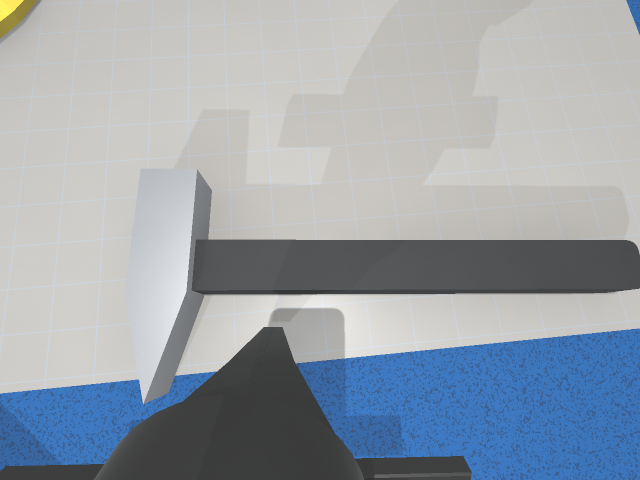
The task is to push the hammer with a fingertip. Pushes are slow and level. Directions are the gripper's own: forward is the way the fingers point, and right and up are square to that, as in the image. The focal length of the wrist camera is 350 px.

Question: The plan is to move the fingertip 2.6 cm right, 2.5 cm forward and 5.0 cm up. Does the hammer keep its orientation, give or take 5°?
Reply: No.
